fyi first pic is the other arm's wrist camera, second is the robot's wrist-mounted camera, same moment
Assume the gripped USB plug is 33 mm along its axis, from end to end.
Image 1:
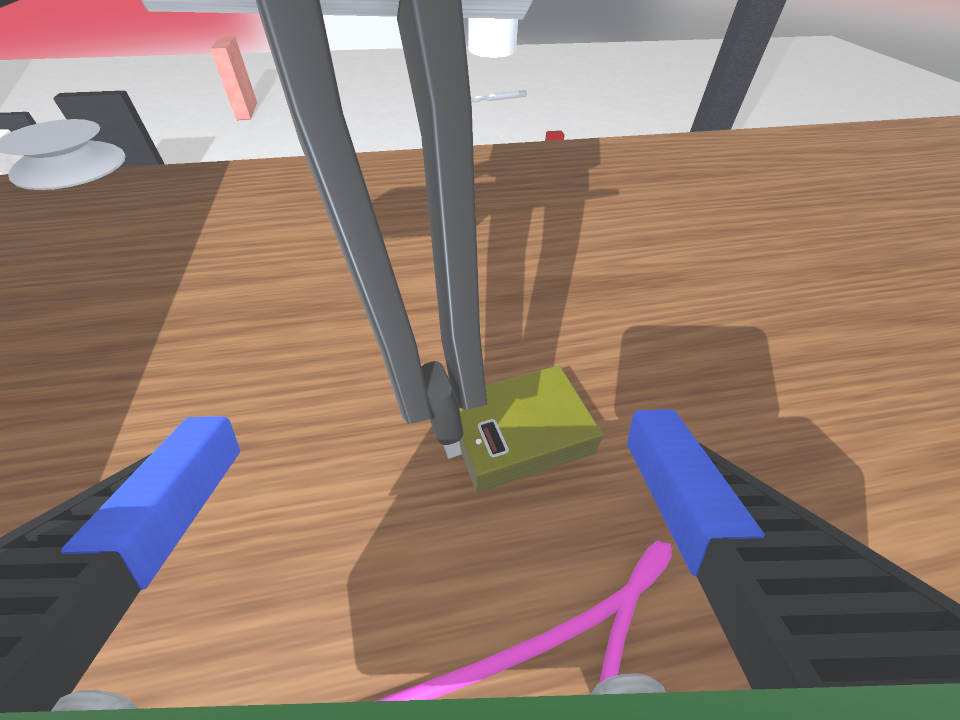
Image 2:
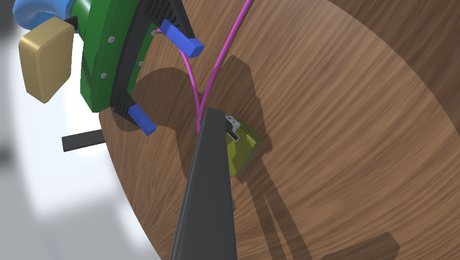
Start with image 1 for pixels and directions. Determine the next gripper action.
Tilt the gripped USB plug's tail end 4° right, pivoting on its tip. Move the gripped USB plug 14.4 mm right and 5.3 mm away from the camera. Then slide it straight in.
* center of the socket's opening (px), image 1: (492, 437)
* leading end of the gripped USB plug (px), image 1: (449, 441)
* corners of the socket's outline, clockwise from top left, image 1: (480, 425), (493, 421), (506, 450), (492, 454)
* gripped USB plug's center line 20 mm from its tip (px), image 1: (441, 407)
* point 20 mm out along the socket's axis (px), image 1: (495, 403)
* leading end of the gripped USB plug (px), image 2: (234, 122)
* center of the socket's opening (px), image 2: (232, 134)
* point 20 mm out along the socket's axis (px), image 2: (216, 139)
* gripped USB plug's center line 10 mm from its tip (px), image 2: (227, 123)
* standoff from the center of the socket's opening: 6.5 mm
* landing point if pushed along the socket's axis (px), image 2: (239, 120)
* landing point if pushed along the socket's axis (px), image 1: (450, 451)
